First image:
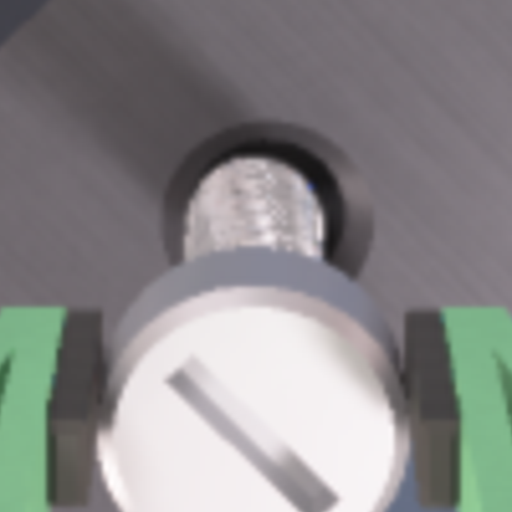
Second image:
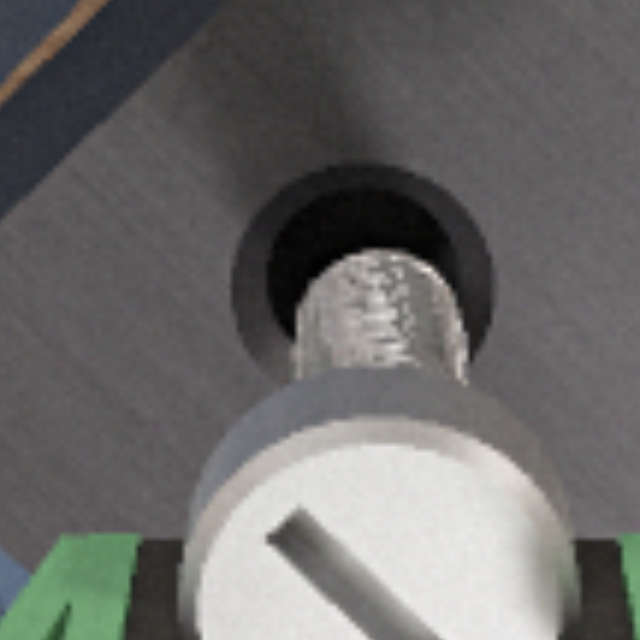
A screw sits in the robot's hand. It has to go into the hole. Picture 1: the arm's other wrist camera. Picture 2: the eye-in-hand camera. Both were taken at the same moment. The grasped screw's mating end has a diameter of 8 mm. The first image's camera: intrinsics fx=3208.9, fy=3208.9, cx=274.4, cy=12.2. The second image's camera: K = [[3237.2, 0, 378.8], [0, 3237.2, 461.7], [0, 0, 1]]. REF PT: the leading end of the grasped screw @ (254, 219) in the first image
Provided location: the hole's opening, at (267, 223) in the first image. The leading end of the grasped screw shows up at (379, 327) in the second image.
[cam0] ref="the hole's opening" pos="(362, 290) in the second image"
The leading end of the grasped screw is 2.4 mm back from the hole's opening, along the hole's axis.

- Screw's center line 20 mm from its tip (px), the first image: (254, 338)
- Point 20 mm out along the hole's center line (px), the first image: (268, 340)
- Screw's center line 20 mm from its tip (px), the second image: (379, 479)
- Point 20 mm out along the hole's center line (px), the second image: (360, 435)
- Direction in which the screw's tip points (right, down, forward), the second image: [0.00, -0.35, 0.93]
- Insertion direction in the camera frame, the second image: [0.00, -0.35, 0.93]
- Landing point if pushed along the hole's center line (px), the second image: (379, 311)
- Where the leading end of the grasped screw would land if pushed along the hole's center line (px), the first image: (254, 206)
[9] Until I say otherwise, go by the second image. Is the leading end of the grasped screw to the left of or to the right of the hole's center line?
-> Right
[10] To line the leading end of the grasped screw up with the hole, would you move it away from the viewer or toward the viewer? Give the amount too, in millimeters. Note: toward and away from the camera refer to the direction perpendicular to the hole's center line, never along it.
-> 1.0 mm toward
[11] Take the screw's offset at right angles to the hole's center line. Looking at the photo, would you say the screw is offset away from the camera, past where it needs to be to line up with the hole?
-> Yes
